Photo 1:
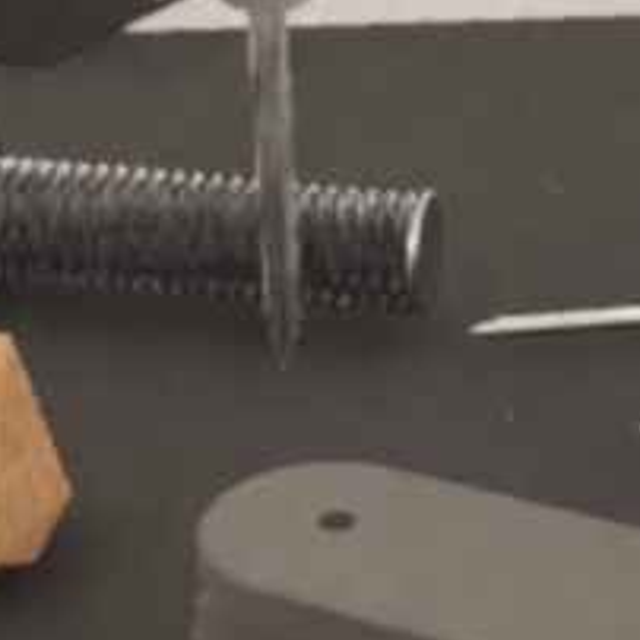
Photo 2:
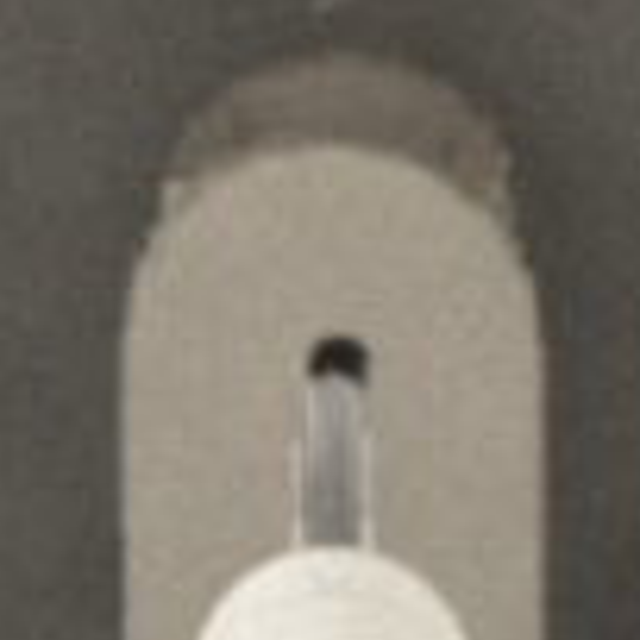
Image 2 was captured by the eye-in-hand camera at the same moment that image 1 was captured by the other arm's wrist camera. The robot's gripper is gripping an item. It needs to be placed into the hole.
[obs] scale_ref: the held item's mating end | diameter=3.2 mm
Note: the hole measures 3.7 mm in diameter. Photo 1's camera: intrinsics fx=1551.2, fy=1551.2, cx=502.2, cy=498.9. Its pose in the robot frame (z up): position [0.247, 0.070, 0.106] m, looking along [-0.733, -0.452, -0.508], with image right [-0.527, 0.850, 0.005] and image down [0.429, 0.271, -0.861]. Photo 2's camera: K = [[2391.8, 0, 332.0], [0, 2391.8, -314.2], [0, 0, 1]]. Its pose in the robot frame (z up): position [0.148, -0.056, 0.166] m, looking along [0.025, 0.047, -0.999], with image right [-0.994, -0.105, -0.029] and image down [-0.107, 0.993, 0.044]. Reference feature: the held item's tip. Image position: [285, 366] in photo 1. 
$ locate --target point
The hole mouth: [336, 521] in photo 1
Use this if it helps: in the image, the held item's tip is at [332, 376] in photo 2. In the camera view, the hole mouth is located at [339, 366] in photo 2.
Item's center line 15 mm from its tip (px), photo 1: [277, 209]
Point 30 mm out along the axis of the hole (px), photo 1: [319, 223]
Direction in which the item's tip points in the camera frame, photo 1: [-0.02, 0.87, 0.49]
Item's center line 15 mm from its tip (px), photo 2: [332, 486]
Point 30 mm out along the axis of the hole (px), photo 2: [322, 580]
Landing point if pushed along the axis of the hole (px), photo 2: [340, 288]
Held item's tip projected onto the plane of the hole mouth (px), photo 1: [296, 510]
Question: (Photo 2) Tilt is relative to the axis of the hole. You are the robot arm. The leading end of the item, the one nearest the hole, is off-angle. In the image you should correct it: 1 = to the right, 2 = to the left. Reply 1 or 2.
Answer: 1
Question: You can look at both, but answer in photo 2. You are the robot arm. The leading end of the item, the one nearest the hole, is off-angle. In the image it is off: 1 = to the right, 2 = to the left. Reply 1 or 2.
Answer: 2
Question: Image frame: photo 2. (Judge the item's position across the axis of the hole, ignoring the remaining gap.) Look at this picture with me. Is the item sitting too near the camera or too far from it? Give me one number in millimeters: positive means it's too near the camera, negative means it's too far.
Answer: +5 mm
